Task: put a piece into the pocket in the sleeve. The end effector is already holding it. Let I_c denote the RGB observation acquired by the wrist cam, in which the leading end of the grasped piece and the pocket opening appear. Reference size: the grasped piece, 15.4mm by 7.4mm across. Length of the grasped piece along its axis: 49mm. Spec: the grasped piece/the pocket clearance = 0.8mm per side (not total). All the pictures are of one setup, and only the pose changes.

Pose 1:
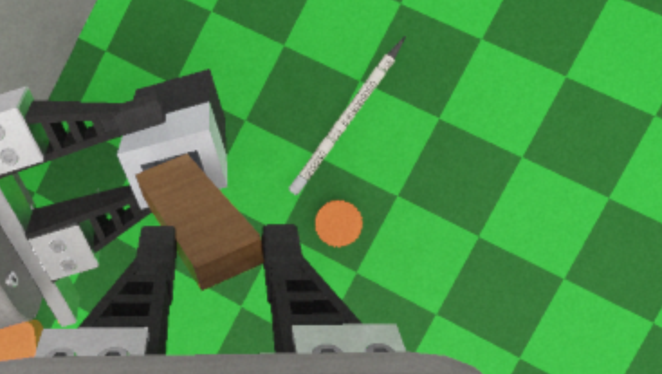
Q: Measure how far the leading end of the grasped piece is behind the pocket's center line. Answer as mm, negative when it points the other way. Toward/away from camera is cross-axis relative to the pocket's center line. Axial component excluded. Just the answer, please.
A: -1.9
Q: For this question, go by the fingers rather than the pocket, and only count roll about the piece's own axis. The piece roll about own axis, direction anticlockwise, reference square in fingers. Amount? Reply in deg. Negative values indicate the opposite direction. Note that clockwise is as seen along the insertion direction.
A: +14
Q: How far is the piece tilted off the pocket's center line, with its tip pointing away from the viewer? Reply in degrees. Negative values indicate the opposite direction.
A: +9

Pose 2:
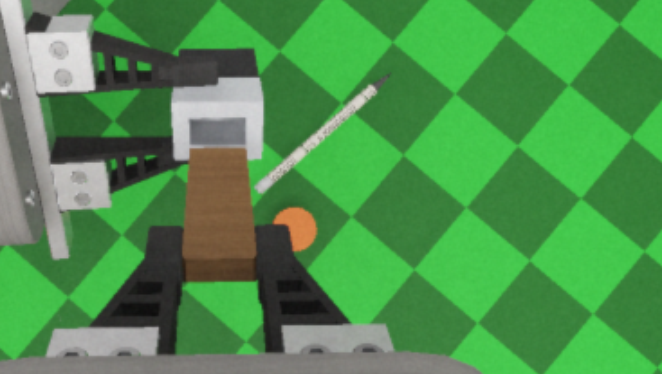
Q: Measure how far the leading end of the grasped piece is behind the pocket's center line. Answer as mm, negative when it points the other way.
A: 0.0
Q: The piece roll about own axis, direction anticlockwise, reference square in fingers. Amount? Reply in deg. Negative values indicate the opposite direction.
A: 0
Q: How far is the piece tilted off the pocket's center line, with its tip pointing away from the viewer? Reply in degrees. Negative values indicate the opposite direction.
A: 0

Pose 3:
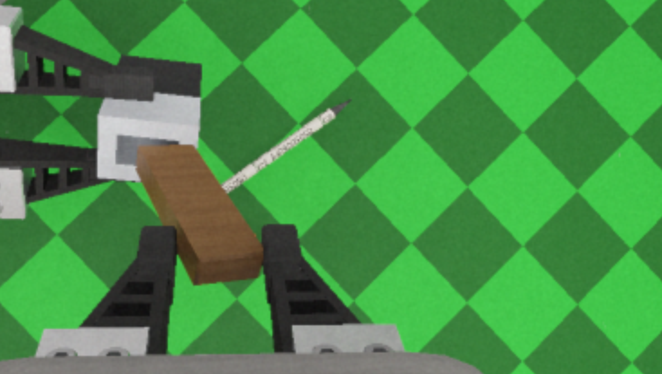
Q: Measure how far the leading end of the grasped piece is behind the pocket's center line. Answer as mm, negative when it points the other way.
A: -1.3
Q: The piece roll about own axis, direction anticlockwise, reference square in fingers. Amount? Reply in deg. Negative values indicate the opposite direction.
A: -11

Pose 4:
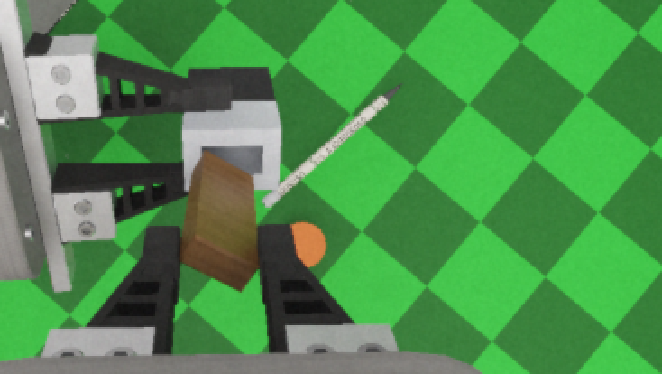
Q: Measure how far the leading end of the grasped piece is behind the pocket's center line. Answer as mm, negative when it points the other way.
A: +3.2
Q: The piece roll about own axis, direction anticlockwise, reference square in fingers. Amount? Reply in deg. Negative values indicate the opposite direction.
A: -31
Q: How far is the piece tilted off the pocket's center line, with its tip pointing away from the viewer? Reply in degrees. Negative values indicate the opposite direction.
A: +7

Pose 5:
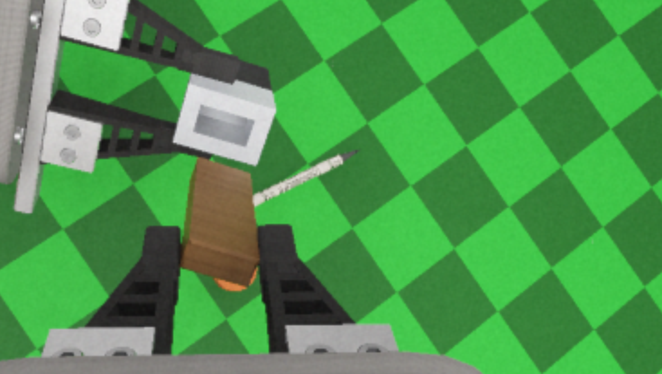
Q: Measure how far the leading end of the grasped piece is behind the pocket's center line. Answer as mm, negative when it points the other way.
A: +7.6
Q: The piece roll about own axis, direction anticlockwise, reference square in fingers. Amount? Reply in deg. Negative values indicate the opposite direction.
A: -19
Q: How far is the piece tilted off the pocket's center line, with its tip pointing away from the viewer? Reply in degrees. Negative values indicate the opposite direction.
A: +2
